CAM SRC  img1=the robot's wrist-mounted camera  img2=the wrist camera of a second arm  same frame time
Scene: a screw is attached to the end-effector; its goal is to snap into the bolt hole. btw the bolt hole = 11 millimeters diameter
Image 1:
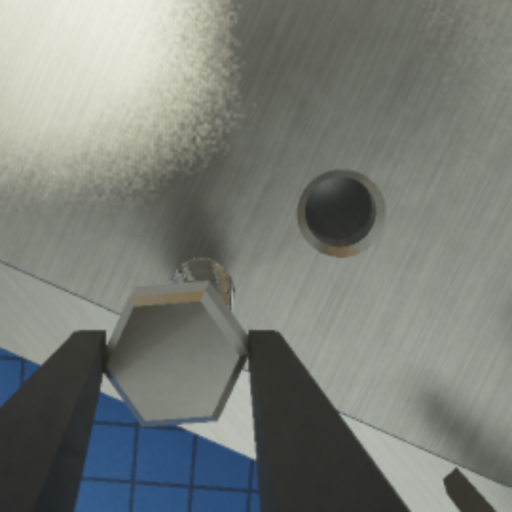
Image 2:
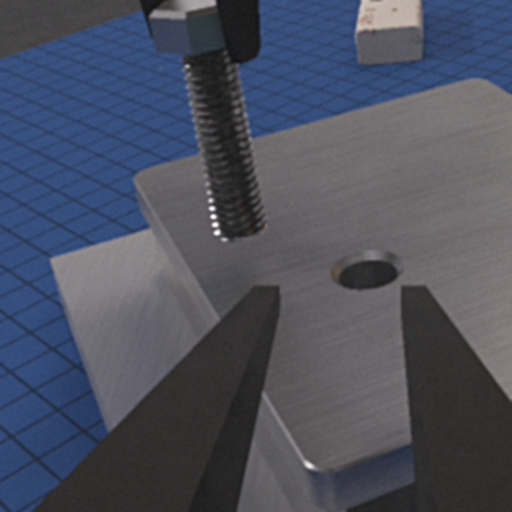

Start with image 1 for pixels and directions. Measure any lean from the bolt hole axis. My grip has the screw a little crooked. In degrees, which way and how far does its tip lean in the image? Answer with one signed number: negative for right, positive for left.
-4°
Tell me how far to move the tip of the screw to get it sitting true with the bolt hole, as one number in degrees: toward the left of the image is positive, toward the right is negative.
4°
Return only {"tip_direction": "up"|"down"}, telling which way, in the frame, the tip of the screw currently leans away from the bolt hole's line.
{"tip_direction": "down"}
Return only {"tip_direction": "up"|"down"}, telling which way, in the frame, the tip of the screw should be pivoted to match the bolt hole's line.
{"tip_direction": "up"}
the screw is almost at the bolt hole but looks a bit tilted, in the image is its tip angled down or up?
its tip is angled down.
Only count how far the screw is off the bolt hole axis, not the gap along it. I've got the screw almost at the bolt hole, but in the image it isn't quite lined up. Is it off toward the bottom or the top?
bottom
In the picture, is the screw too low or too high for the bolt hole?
It's too low in the picture.
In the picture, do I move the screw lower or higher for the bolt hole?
Move it higher in the picture.
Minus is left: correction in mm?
21 mm
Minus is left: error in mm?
-21 mm
